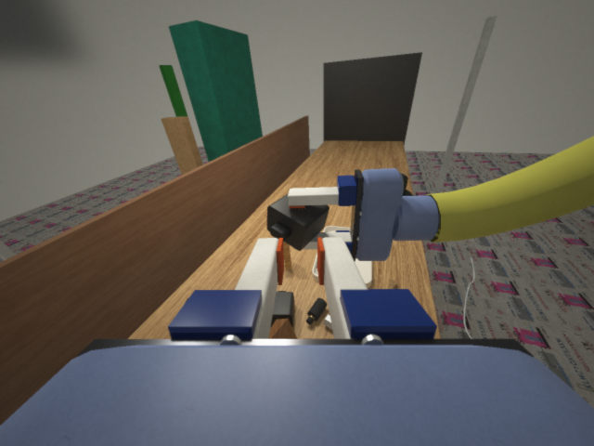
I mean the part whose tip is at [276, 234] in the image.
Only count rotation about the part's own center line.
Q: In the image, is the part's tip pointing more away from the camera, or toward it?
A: toward
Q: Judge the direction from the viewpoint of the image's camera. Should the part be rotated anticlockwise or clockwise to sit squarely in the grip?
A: anticlockwise
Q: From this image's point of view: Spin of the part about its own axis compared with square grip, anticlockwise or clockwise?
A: clockwise
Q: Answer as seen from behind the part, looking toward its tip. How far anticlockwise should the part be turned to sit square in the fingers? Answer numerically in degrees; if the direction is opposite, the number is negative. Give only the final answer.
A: -14
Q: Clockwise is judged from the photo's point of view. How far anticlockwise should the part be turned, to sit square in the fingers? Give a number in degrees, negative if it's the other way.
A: 14
